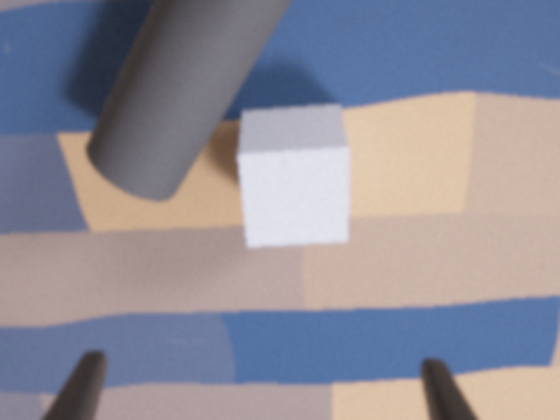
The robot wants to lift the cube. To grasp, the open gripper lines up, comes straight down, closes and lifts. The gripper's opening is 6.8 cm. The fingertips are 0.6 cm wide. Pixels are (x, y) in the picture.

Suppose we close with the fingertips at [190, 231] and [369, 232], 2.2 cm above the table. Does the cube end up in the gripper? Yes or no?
No
